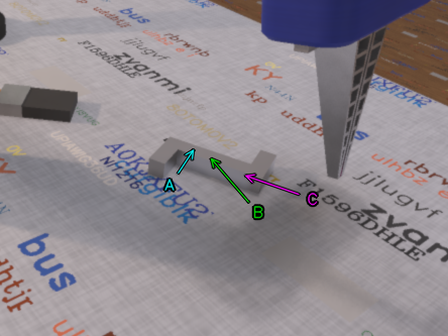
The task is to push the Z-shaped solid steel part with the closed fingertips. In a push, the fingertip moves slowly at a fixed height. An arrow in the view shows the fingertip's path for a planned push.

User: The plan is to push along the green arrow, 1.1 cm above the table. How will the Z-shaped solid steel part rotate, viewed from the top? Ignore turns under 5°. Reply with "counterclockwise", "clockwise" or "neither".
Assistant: counterclockwise
